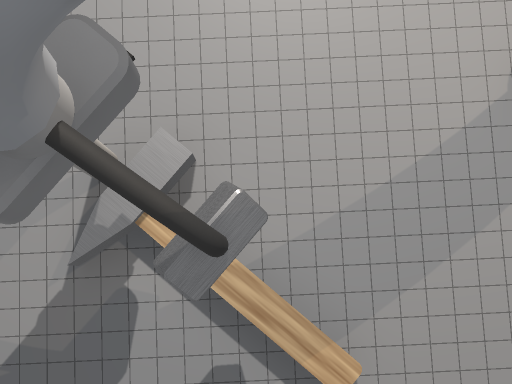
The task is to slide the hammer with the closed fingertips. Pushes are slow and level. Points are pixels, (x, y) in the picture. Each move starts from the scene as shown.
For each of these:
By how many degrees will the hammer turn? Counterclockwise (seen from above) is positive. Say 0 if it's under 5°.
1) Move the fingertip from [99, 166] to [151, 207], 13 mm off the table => 0
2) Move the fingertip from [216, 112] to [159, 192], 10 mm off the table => 0
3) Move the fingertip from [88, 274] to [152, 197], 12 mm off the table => 0
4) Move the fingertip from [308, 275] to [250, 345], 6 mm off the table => -21
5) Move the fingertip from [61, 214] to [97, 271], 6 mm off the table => 18
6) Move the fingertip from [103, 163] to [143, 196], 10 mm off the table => 0
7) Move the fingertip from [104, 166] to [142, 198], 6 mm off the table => 0
